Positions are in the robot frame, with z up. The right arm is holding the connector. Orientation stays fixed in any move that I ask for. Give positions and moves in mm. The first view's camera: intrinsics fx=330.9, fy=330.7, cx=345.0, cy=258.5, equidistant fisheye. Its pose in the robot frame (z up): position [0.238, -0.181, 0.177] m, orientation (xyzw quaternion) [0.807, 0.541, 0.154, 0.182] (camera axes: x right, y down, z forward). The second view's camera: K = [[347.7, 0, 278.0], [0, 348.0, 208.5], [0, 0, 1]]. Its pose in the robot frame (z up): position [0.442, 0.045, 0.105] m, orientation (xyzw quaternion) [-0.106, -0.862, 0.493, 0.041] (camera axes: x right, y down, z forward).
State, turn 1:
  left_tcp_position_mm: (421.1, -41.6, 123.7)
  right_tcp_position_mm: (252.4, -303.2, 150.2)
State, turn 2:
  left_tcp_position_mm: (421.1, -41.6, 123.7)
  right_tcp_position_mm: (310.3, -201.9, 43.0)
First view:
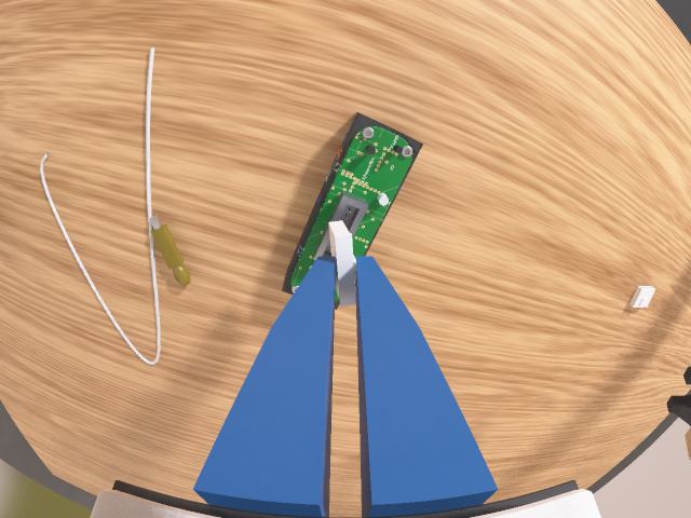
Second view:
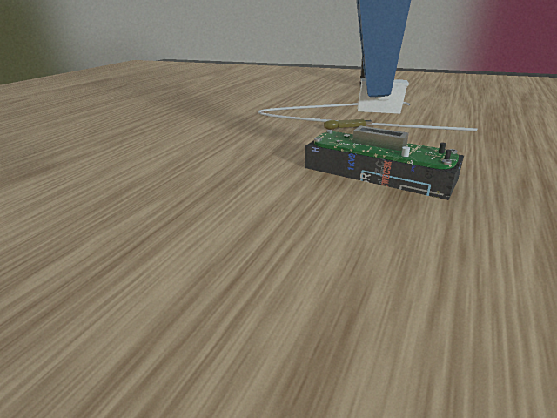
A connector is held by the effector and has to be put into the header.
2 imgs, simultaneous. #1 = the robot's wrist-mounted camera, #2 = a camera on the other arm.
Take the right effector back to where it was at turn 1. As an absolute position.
(252.4, -303.2, 150.2)

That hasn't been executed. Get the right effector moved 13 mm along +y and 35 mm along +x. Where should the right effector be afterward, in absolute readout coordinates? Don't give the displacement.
(345.3, -188.9, 43.0)
